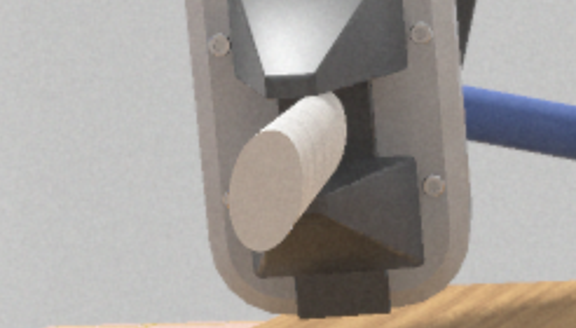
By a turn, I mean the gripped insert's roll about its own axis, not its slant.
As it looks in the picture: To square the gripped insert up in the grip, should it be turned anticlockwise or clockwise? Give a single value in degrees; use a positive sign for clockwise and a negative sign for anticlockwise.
-13.7
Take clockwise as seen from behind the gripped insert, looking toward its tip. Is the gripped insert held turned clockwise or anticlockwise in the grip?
anticlockwise
